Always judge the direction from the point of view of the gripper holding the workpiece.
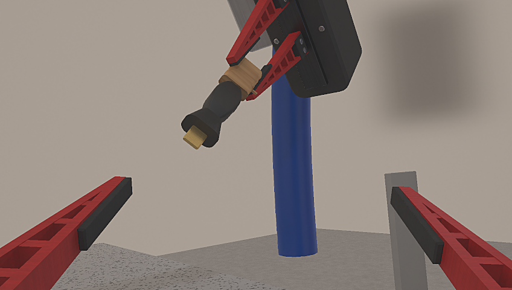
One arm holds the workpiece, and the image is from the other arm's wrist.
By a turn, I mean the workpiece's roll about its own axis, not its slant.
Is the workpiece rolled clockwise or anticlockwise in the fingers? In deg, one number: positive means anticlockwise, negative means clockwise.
-30
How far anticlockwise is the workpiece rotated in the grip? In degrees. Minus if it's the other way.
-30
